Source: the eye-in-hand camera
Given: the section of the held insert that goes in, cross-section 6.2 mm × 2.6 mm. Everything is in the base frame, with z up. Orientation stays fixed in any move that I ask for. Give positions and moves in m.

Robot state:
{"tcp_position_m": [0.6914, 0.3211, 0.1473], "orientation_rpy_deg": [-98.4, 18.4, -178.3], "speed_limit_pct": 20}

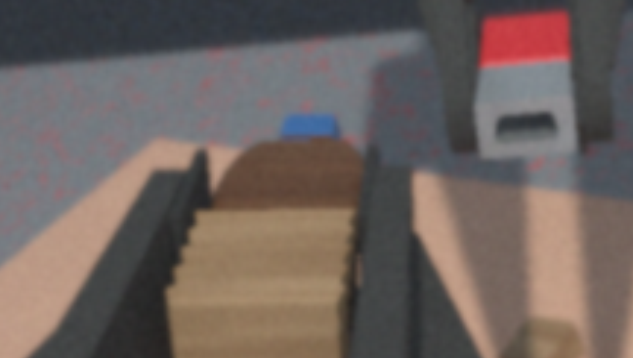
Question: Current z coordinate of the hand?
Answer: 0.1473 m

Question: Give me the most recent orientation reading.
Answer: [-98.4, 18.4, -178.3]
